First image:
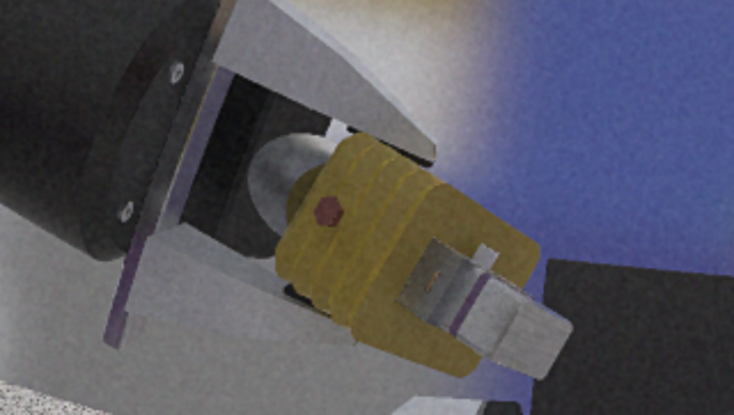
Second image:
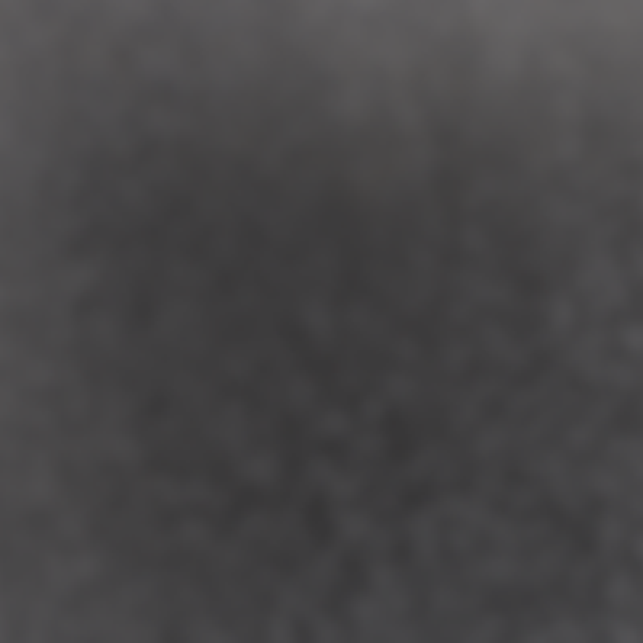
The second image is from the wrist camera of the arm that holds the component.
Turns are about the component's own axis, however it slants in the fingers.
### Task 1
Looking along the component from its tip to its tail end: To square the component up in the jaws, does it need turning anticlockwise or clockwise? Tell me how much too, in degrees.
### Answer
13° anticlockwise
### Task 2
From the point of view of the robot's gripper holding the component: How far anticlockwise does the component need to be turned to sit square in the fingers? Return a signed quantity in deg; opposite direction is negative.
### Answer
-13
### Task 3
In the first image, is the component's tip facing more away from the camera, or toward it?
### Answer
toward
